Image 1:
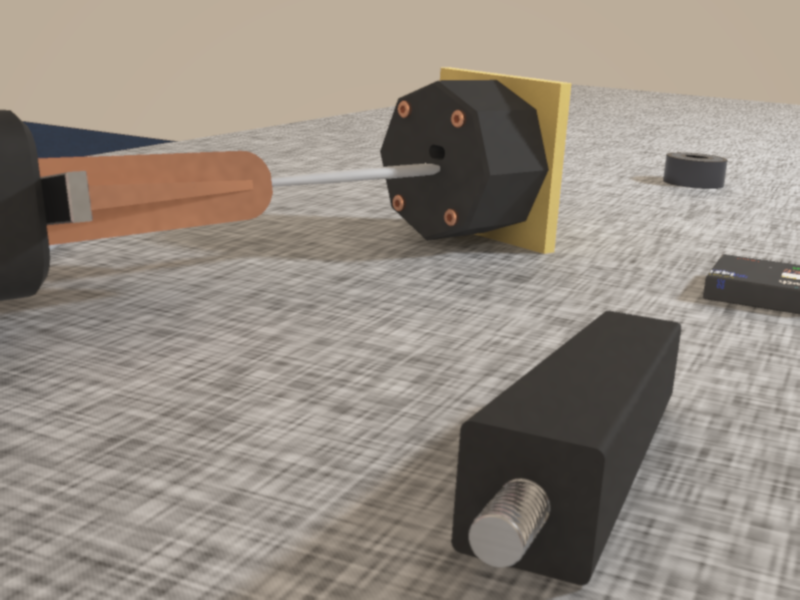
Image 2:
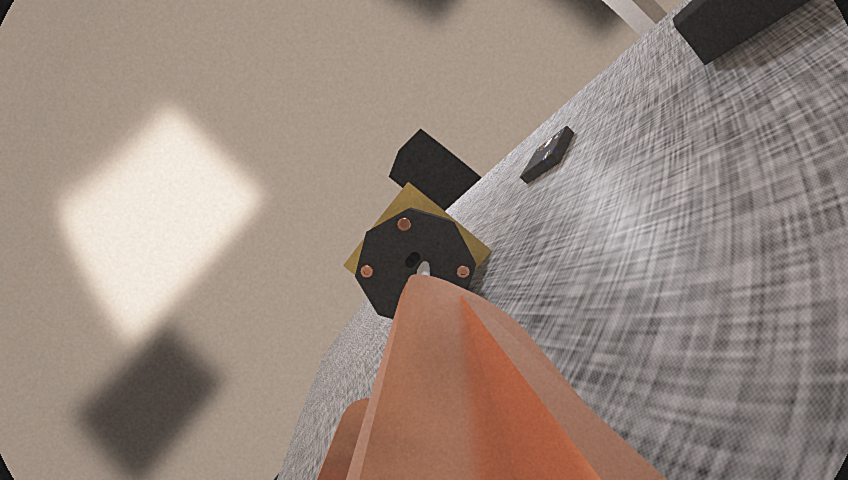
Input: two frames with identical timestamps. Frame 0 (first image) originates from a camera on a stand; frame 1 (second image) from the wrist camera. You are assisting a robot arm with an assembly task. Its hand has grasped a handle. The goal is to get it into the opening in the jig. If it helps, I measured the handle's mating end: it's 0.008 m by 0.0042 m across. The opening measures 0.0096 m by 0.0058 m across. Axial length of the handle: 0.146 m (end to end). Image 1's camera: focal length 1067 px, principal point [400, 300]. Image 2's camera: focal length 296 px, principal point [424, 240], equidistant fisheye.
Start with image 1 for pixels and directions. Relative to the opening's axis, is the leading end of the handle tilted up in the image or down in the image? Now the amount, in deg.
0 deg

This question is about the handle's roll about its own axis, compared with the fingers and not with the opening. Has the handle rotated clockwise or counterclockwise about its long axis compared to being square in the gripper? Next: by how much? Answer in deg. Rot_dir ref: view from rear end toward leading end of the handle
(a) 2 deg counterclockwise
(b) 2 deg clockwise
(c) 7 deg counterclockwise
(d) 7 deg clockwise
d

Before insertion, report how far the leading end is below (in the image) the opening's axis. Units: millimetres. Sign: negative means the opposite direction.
6.5

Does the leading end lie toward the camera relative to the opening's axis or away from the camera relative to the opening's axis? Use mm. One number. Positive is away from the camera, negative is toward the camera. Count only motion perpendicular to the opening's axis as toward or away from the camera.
0.6

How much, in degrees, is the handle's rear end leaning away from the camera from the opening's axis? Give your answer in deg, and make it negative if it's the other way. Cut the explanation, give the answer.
0

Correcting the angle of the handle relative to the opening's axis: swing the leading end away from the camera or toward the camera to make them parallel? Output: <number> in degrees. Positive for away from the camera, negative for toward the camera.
0

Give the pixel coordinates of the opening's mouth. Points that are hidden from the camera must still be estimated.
[437, 152]

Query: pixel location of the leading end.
[436, 168]

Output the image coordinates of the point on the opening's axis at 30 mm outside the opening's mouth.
[380, 156]

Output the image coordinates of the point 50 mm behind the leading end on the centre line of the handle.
[339, 176]

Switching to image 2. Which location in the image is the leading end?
[423, 266]

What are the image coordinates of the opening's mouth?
[412, 259]

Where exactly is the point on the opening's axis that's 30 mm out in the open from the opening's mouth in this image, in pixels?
[409, 273]

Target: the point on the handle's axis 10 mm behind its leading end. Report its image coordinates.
[422, 271]

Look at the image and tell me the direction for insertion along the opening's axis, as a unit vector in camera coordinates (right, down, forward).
[0.00, -0.13, 0.99]

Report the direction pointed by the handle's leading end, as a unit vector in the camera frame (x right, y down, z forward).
[0.00, -0.13, 0.99]

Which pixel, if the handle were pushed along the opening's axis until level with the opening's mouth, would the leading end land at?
[423, 266]

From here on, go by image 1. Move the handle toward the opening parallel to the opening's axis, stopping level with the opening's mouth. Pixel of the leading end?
[437, 168]

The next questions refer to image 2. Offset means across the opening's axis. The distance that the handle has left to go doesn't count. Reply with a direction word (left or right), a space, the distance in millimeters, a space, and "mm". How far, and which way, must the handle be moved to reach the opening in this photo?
left 5.5 mm

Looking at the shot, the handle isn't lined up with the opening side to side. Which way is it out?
Right
